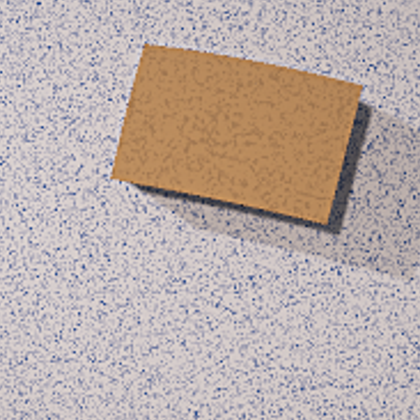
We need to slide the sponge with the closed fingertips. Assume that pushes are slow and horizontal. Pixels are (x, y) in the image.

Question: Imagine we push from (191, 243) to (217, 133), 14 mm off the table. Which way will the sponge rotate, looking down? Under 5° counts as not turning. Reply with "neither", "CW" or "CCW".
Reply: CW
